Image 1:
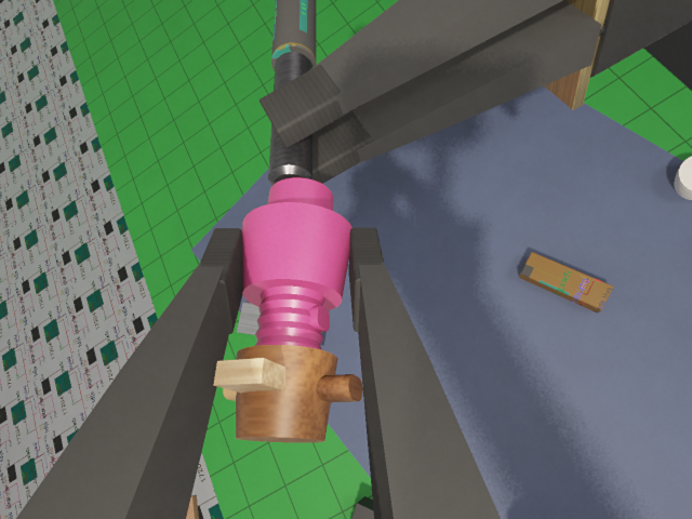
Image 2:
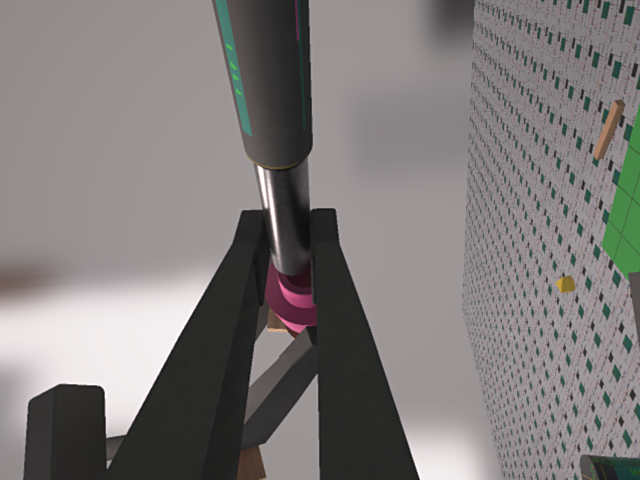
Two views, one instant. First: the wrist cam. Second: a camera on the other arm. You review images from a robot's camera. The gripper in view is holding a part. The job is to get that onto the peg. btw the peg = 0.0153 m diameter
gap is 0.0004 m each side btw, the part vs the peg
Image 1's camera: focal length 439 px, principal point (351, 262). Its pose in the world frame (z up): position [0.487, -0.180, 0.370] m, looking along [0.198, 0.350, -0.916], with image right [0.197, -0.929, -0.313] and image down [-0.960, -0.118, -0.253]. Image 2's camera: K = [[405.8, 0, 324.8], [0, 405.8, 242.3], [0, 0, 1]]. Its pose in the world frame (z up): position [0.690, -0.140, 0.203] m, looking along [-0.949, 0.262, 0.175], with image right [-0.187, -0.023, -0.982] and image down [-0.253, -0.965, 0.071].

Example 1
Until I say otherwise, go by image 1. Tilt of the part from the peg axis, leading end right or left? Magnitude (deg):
3° right
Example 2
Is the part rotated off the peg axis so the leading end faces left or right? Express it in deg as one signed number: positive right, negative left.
+3
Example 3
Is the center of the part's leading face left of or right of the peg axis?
right
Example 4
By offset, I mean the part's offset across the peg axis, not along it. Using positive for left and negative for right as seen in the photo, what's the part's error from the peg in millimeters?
-4.0 mm
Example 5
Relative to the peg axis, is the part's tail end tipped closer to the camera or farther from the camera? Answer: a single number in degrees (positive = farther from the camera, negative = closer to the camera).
+3
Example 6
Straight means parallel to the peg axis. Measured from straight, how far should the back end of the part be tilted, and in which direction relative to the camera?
3°, toward the camera
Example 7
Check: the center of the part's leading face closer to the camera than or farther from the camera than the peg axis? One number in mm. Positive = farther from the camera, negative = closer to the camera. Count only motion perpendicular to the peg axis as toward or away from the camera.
+3.3
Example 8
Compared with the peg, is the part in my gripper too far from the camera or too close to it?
It's too far from the camera.
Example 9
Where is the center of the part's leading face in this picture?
(301, 196)
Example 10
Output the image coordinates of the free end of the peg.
(290, 184)
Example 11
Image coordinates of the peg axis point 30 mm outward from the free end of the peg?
(288, 260)
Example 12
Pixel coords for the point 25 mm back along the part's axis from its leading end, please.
(296, 260)
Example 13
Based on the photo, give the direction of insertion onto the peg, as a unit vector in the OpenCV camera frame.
[-0.04, -0.88, 0.47]
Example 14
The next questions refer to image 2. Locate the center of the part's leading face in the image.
(304, 268)
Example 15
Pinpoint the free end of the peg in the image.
(293, 260)
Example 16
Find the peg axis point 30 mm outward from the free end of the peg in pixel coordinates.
(297, 294)
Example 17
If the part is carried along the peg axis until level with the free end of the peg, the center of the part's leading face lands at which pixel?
(304, 265)
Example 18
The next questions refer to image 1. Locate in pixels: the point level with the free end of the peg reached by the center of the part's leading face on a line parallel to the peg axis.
(301, 190)
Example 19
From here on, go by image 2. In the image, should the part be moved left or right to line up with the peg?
Left
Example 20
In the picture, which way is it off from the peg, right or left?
right
